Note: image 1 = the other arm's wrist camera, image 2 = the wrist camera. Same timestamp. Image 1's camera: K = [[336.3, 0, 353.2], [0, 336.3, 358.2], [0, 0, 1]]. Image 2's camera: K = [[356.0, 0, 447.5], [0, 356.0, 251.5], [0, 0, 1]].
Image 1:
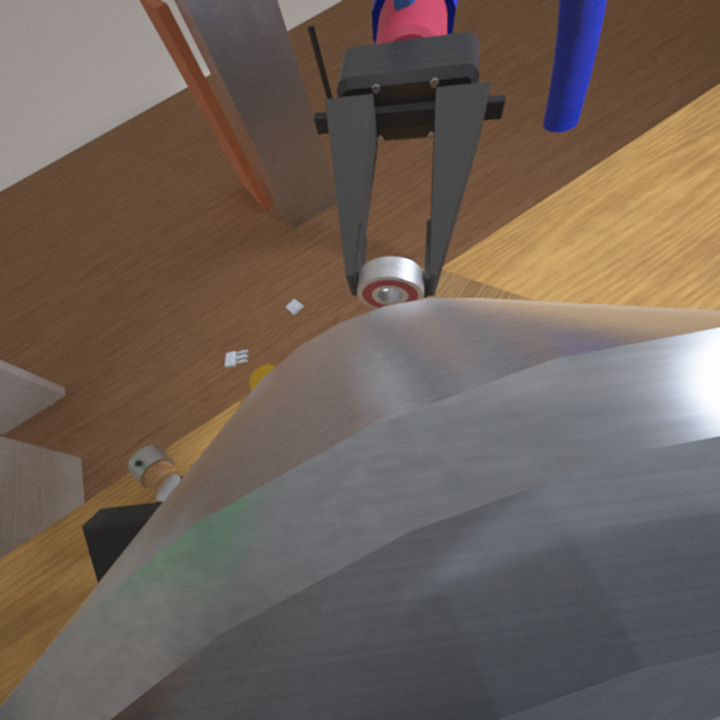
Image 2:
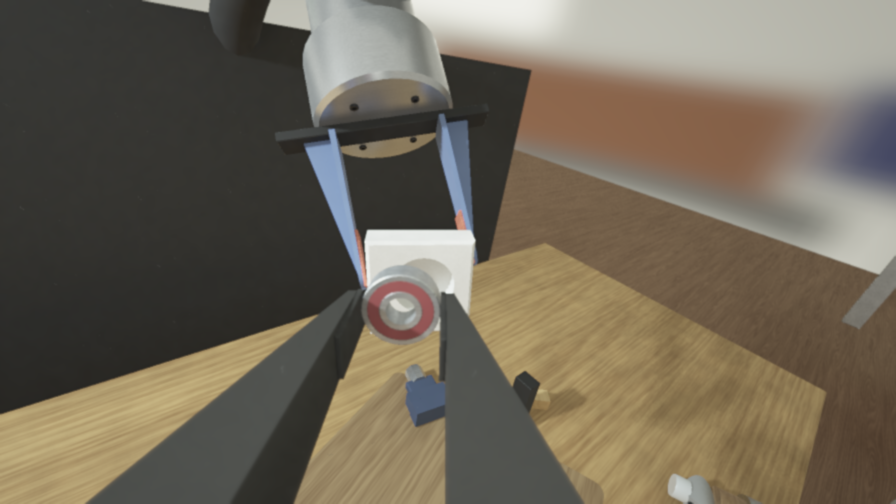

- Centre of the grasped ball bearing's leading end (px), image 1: (389, 295)
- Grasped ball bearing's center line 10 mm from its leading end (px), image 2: (401, 310)
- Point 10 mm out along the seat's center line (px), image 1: (371, 343)
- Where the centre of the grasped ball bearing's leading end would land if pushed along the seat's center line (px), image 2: (403, 268)
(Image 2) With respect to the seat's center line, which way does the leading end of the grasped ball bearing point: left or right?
Right
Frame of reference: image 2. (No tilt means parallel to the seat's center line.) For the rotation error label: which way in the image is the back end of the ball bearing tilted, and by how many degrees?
Left, 5.9°
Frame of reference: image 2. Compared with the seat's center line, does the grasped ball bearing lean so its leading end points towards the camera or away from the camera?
Away
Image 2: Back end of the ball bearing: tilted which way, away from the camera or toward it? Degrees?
Toward the camera, 4.7°
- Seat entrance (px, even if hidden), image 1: (371, 362)
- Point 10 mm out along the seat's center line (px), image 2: (424, 296)
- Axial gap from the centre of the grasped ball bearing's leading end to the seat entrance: 29.9 mm
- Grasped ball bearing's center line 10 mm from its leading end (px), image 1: (391, 278)
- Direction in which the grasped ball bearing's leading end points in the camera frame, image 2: [-0.01, -0.34, 0.94]
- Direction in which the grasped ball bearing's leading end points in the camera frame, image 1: [-0.11, 0.93, -0.35]
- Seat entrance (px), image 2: (423, 286)
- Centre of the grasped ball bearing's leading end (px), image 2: (403, 299)
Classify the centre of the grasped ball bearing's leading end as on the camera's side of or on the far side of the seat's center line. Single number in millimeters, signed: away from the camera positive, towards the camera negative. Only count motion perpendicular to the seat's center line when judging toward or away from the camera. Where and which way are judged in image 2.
-11.4
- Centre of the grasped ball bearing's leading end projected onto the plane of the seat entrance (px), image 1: (392, 350)
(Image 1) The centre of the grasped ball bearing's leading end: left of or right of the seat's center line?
Right
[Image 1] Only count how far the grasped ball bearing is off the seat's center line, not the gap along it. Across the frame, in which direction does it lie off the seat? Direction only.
right
